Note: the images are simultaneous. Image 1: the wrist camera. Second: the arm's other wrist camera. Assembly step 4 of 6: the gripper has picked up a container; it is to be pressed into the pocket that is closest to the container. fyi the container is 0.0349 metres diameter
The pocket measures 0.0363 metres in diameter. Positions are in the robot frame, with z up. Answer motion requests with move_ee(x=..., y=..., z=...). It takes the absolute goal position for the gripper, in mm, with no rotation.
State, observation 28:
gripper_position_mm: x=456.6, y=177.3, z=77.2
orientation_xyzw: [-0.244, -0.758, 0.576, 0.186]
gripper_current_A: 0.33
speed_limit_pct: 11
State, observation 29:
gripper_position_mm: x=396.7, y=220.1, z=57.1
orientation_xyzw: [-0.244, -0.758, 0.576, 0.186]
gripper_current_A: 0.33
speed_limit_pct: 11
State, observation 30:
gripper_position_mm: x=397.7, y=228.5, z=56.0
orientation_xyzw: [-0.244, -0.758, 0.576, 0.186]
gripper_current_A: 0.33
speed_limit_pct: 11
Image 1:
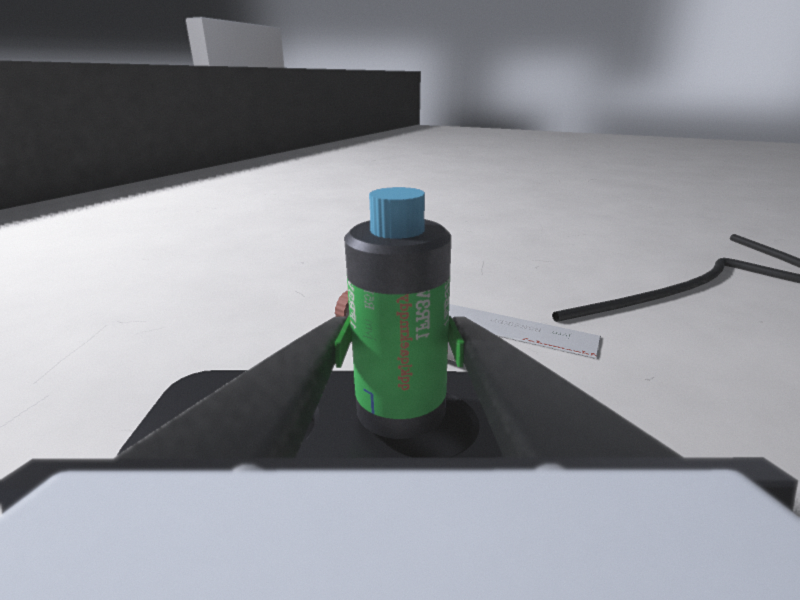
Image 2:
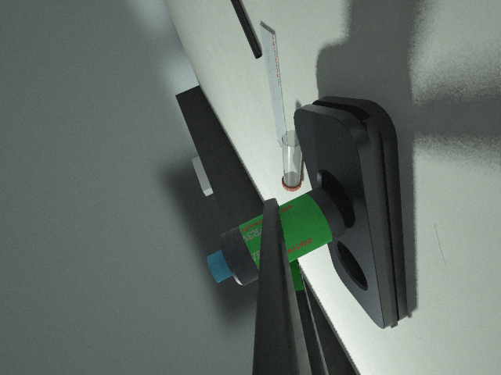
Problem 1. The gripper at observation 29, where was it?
x=396.7, y=220.1, z=57.1
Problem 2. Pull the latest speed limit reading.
11%
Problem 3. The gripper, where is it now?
x=397.7, y=228.5, z=56.0
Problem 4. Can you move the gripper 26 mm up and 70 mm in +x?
move_ee(x=467.7, y=228.5, z=82.0)
